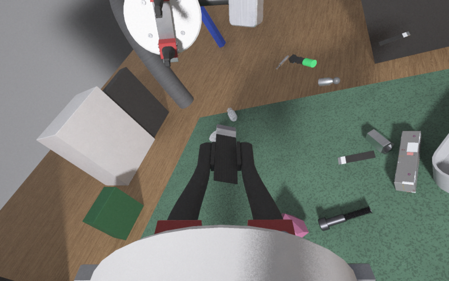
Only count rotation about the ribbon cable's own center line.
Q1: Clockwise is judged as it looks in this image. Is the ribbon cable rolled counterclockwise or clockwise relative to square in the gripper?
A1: Clockwise
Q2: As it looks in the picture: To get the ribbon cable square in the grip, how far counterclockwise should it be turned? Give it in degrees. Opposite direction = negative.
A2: 13.9
